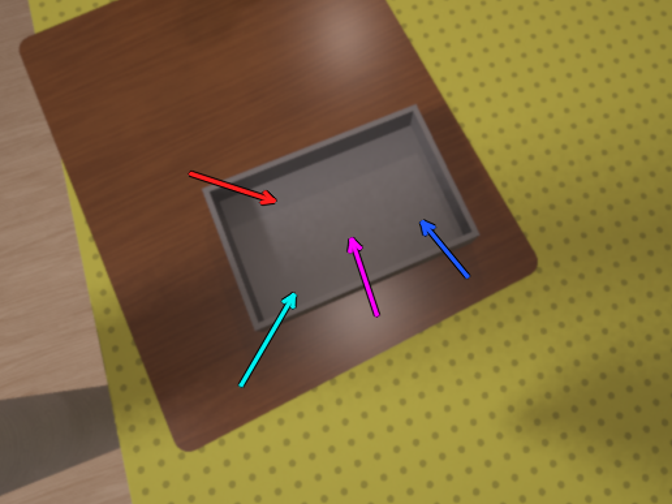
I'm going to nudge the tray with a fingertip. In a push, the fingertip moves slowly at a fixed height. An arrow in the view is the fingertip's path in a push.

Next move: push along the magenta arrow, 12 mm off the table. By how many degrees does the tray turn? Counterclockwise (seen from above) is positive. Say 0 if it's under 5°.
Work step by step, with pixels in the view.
The push goes from [376, 314] to [351, 239].
In the view, it goes mostly up.
The center of mass is at [341, 218].
The push's line passes through the center of mass.
Pushing up, through the center of mass, slides it with almost no turn.
Answer: 0
